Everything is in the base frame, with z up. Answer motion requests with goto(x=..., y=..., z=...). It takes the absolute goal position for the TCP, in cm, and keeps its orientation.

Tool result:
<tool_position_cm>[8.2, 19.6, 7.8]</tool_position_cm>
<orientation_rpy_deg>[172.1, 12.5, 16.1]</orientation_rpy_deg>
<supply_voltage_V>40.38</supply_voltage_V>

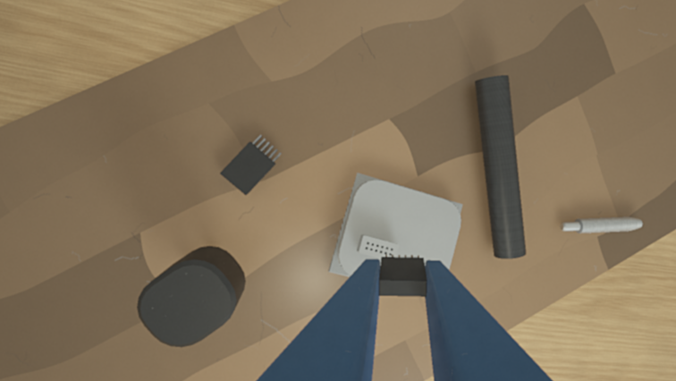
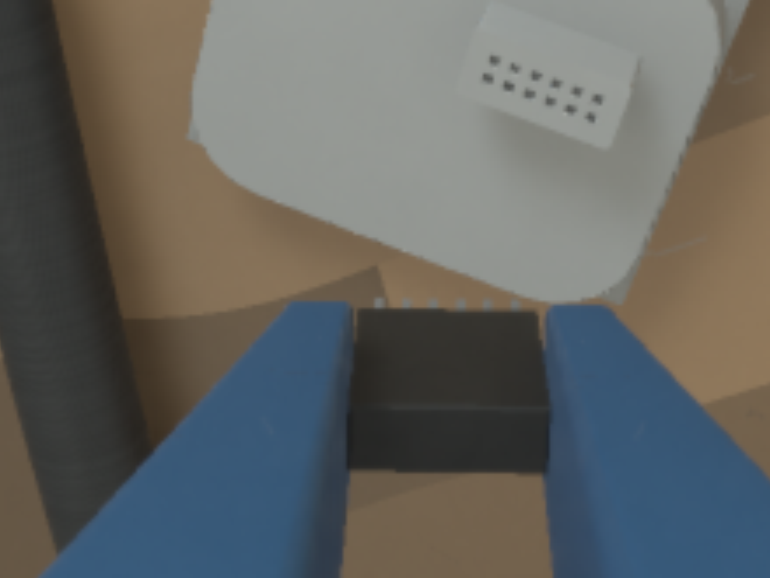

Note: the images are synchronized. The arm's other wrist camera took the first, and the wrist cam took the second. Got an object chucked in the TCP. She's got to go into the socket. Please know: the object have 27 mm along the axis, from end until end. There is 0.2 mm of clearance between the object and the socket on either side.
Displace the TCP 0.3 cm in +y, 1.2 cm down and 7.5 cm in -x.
goto(x=0.7, y=19.9, z=6.6)
